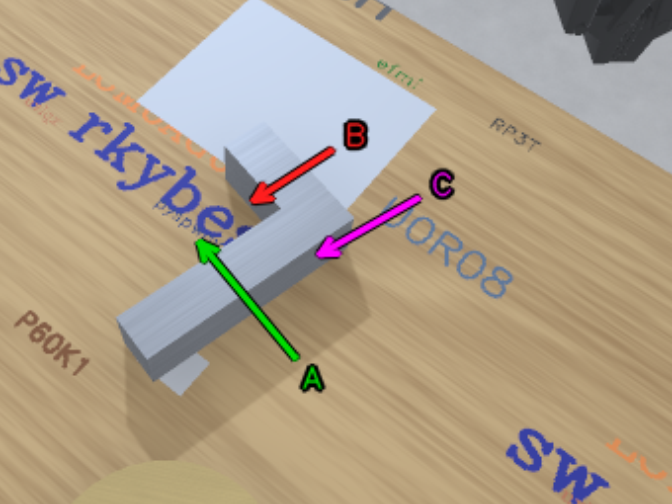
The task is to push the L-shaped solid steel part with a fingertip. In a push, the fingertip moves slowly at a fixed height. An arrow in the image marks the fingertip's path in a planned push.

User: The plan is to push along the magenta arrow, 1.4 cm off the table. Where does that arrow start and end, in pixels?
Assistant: From [417, 198] to [320, 254]

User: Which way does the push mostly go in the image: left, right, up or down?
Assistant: left

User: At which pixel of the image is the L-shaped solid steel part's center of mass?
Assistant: [248, 251]

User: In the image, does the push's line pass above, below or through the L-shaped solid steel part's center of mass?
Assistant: Below it

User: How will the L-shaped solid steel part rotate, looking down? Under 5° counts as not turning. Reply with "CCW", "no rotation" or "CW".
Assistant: CW
